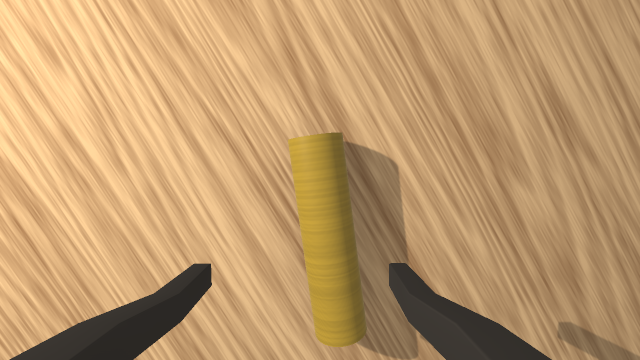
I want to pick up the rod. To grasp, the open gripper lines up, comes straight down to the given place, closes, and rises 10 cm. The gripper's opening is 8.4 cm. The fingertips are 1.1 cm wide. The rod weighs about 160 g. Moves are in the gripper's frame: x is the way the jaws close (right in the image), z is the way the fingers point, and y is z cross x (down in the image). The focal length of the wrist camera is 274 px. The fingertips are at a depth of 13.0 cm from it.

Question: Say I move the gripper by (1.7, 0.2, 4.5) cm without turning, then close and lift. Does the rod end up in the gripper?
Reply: No

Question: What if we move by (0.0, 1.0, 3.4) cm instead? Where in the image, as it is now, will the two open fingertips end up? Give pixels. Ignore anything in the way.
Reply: (234, 267) and (374, 267)

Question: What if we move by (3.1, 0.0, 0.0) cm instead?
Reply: (277, 274) and (454, 274)

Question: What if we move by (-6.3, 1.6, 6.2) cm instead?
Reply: (157, 258) and (276, 258)

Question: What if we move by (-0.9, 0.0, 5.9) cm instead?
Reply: (232, 237) and (354, 237)
